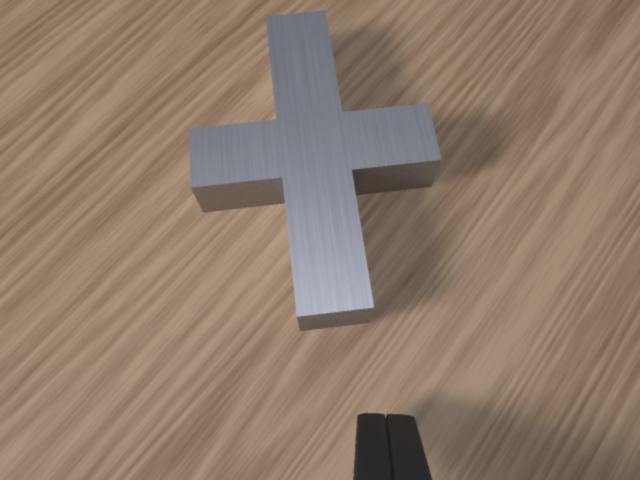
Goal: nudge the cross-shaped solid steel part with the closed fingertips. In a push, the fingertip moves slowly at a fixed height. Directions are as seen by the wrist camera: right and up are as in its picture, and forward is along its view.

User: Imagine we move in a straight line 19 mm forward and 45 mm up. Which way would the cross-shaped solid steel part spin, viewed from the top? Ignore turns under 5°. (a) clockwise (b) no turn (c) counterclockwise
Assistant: c
